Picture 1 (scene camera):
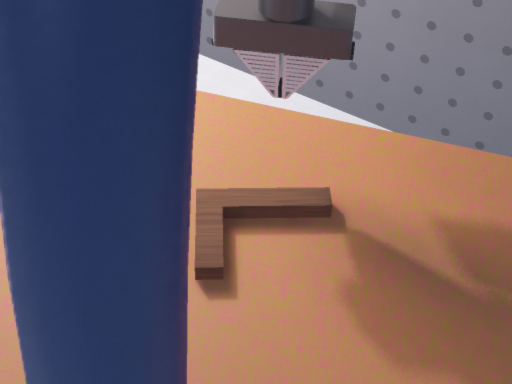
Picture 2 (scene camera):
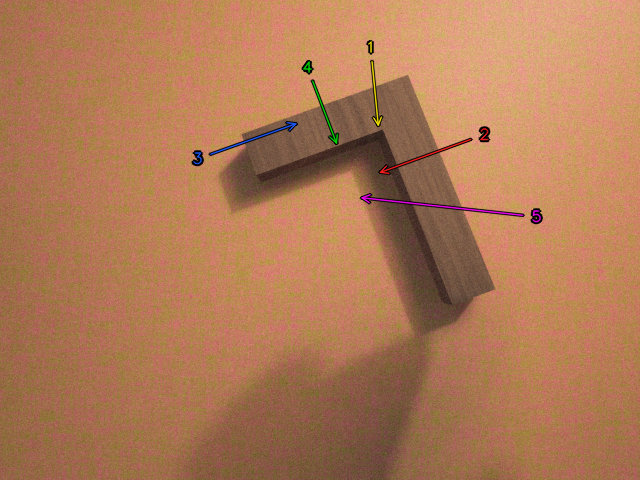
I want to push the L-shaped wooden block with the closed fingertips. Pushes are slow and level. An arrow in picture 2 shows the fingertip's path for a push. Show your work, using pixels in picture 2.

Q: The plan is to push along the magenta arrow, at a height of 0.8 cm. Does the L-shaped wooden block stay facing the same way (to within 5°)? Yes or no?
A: Center of mass: (383, 170)
Path: (522, 215) to (362, 197)
Looking along the push, its line passes 1.5 cm left of the center of mass.
Pushing on the left turns it clockwise.
Answer: No
